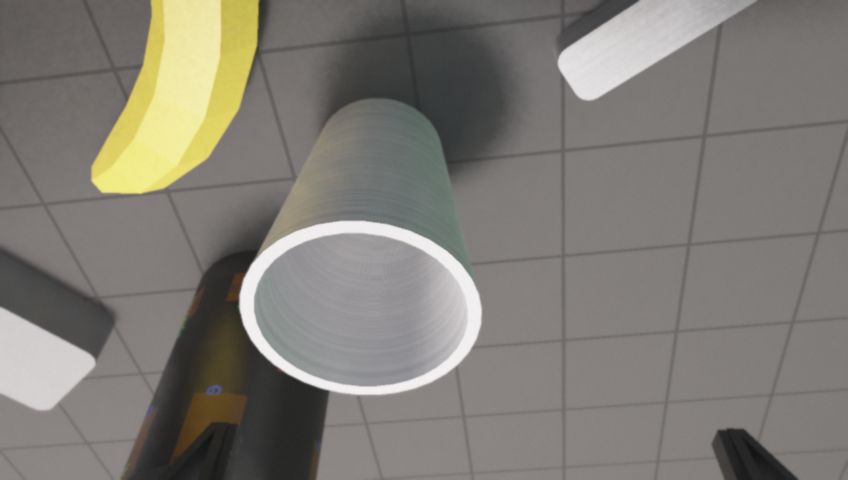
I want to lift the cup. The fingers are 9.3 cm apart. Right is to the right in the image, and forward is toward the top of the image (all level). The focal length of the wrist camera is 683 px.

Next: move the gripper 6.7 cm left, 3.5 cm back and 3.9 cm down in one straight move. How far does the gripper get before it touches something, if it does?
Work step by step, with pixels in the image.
Path of the gripper's tip: (476, 432) to (219, 389)
Height above the table: 14.0 cm to 10.1 cm
Nothing is in the way.
Answer: All the way
